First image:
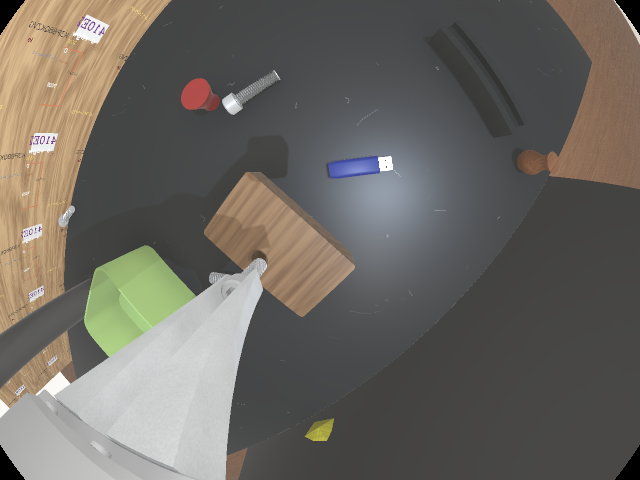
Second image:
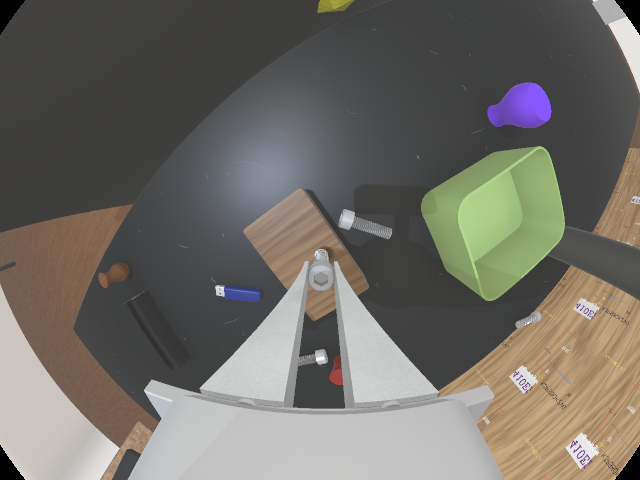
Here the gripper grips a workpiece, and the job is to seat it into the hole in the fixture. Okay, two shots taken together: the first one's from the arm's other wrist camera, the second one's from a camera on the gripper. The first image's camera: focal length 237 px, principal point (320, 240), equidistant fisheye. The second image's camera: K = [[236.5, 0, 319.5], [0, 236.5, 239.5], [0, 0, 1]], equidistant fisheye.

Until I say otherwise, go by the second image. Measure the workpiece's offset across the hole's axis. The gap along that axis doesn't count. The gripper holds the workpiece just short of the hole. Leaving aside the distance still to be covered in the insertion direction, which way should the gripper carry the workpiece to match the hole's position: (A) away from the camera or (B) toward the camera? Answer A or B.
A
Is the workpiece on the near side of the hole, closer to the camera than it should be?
Yes
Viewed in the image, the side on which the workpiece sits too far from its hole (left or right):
Left
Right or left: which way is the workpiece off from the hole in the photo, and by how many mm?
Left, 3.6 mm
